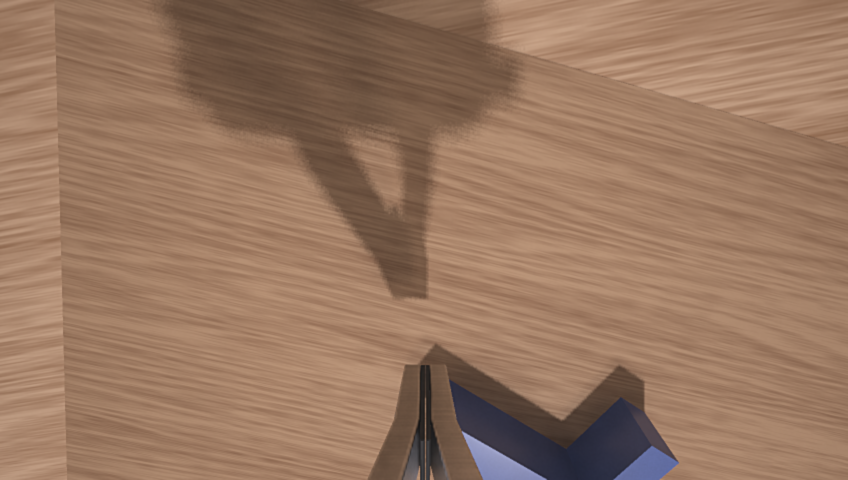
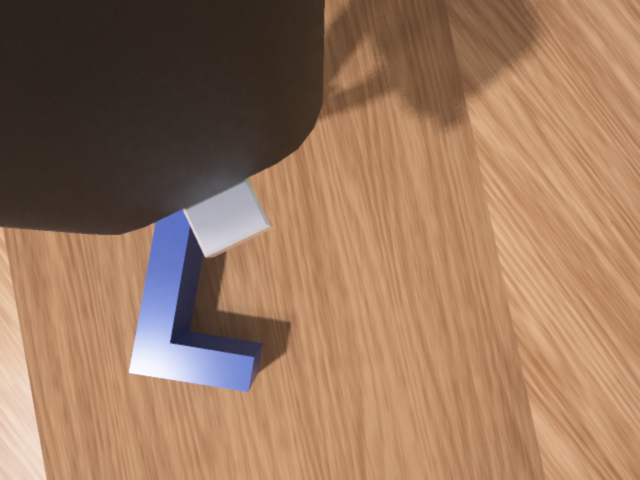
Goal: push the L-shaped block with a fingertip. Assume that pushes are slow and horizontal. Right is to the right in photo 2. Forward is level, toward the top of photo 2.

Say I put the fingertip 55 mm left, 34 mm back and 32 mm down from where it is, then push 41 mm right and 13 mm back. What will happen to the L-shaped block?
It slides, and turns clockwise by about 35° (seen from above).
